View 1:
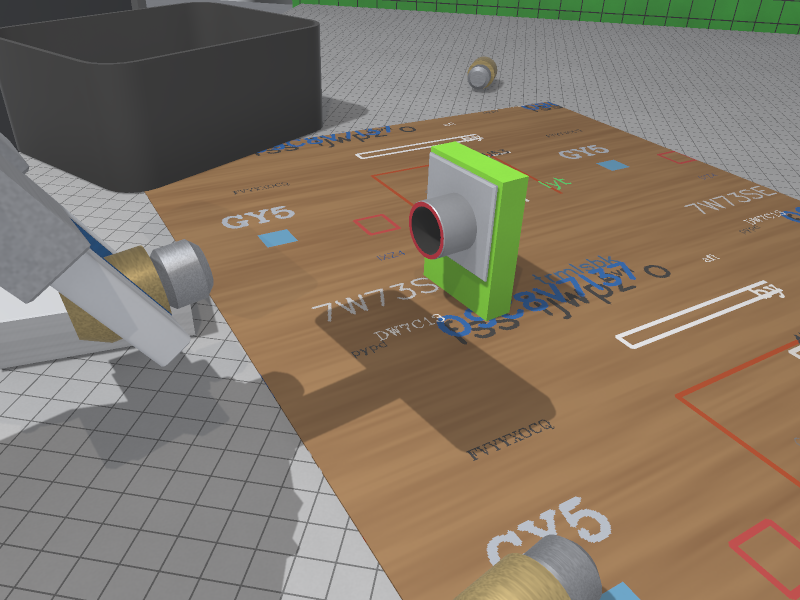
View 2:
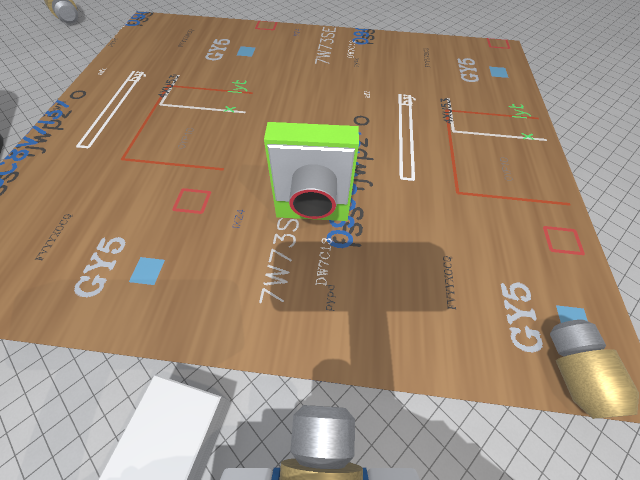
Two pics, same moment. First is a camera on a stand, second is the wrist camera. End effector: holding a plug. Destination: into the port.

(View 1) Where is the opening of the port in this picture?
(425, 230)
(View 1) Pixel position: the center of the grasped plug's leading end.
(204, 265)
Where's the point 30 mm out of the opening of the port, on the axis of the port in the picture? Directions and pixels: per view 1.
(355, 250)
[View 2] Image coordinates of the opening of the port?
(312, 204)
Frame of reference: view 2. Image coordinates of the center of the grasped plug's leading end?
(324, 406)
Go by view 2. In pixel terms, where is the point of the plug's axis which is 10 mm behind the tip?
(322, 447)
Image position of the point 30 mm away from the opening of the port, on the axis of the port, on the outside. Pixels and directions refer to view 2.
(308, 261)
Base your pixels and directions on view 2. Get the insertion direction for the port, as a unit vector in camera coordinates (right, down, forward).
[0.05, -0.84, 0.54]
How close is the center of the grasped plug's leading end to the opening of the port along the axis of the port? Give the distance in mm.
84.8 mm
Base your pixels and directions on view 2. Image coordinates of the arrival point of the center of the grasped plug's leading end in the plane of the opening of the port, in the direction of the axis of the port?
(333, 184)
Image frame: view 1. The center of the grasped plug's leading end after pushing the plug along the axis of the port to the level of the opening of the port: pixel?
(443, 203)
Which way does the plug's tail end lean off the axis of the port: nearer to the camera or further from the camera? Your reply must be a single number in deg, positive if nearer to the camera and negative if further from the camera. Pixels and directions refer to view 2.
-6
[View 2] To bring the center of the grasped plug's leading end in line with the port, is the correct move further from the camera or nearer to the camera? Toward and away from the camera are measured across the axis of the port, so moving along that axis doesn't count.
further
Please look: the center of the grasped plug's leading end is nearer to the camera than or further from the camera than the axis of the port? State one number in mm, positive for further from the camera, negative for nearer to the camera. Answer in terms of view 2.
-14.5
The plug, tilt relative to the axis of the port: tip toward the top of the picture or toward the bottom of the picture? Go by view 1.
up
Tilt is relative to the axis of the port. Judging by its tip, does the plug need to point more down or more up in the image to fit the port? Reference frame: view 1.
down
